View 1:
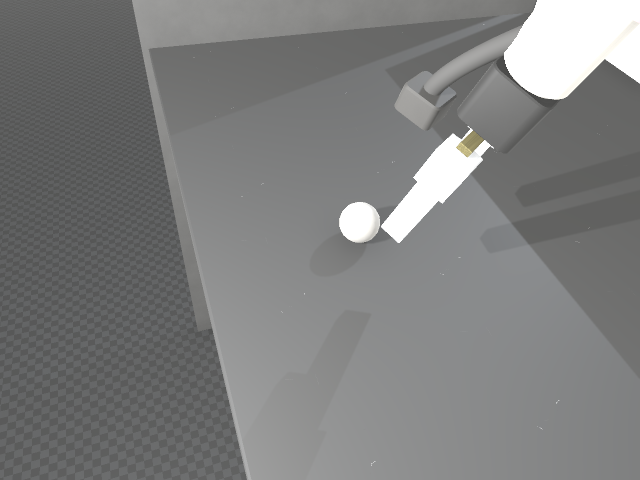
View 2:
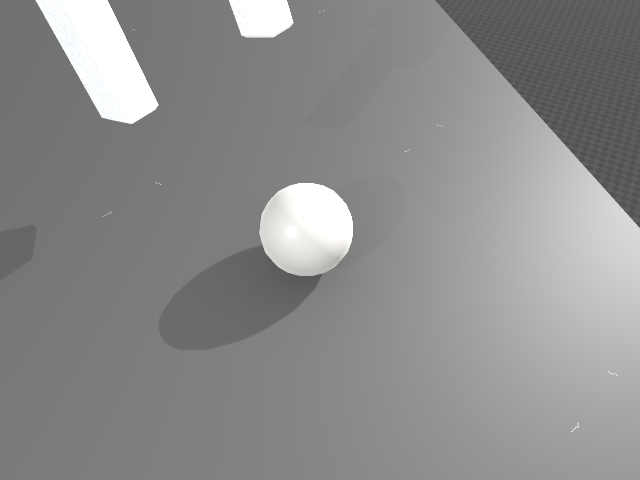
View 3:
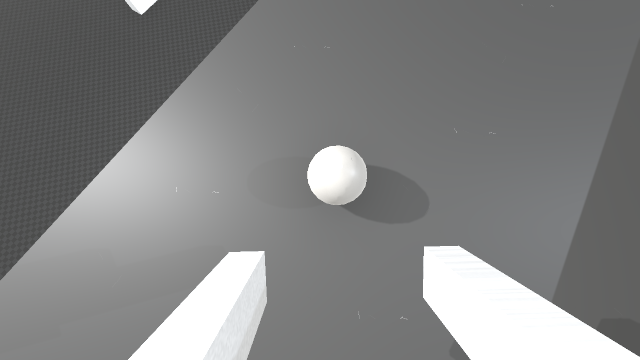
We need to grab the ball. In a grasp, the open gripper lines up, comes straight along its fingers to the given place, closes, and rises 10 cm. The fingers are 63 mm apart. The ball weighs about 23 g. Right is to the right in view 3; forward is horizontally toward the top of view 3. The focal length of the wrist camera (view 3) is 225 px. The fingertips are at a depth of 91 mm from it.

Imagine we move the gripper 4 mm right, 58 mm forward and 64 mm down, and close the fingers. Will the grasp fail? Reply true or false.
false
